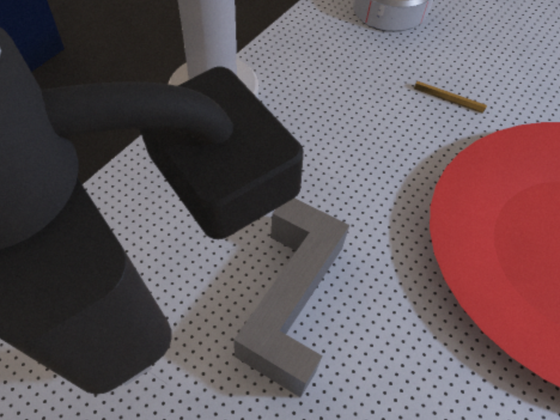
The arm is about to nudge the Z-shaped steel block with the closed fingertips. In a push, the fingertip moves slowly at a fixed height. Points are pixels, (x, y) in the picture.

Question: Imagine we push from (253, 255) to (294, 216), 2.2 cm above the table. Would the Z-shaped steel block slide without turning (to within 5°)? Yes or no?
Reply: No
